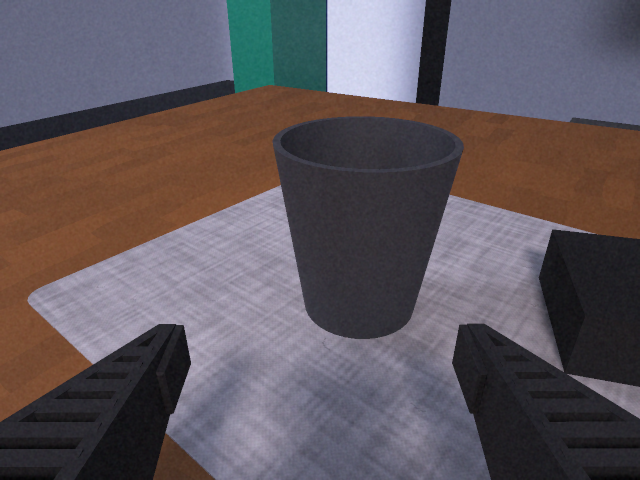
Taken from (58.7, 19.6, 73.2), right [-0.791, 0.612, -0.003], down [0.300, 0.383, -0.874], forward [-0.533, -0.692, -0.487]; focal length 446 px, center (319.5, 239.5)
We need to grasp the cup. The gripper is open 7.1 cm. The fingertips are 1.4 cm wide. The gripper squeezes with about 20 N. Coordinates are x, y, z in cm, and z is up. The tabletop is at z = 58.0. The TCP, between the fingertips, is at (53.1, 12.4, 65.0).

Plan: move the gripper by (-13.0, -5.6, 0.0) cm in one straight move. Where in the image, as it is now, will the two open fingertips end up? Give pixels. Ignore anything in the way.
(385, 175) and (524, 175)

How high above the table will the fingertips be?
7.0 cm

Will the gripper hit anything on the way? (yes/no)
yes

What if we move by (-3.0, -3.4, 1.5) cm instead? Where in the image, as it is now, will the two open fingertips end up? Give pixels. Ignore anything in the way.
(224, 219) and (434, 219)

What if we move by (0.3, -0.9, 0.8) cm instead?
(158, 307) and (424, 307)

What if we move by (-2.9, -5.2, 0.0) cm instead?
(205, 237) and (391, 236)

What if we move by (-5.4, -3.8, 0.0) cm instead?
(279, 231) and (461, 231)

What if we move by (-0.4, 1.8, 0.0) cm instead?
(232, 377) and (525, 377)

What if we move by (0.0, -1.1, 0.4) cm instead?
(170, 311) and (425, 311)

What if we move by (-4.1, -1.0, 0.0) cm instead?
(293, 275) and (508, 274)
